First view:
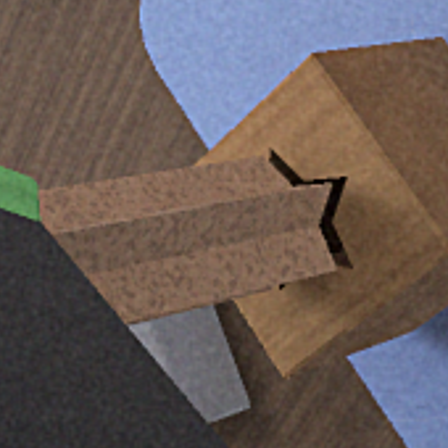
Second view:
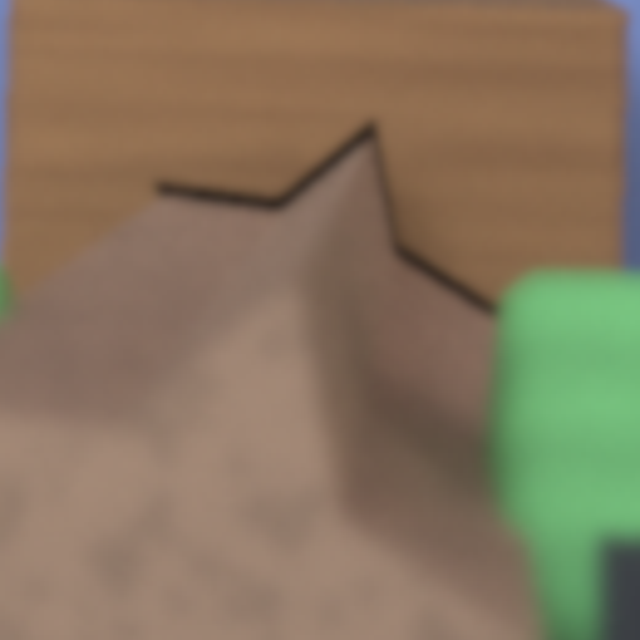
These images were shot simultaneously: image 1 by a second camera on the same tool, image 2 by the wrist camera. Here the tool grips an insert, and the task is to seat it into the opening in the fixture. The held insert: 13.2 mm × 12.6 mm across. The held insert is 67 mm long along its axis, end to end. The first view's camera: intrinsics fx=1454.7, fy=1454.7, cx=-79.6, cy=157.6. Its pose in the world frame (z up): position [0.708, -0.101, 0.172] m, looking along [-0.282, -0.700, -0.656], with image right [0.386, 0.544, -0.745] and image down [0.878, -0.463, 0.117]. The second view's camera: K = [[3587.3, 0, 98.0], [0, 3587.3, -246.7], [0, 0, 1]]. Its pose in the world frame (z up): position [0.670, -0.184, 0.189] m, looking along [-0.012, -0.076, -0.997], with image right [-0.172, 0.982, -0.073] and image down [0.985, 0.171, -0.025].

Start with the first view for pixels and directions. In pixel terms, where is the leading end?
(285, 224)

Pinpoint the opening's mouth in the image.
(295, 220)

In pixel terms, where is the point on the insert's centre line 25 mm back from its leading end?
(103, 261)

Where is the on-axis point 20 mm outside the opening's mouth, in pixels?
(164, 253)

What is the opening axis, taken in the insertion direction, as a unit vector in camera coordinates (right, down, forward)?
[0.75, -0.12, 0.66]

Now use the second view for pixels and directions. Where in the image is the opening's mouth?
(308, 302)

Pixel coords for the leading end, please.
(308, 312)

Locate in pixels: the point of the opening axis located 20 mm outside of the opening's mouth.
(299, 381)

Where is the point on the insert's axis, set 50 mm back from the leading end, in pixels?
(226, 500)

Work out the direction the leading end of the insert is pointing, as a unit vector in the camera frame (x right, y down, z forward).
[0.10, 0.07, 0.99]

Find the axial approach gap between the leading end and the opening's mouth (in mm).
1.9 mm

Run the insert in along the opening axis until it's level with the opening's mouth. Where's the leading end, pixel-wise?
(309, 305)

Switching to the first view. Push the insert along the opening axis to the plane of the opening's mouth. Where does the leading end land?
(296, 221)

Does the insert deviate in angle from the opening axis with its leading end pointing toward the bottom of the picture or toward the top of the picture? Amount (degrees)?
down, 2°

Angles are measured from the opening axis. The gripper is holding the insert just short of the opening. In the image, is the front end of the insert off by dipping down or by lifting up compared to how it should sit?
down

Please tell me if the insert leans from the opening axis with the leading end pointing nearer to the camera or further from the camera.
nearer

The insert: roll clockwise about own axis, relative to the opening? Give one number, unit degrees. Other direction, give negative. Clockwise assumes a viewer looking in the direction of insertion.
0
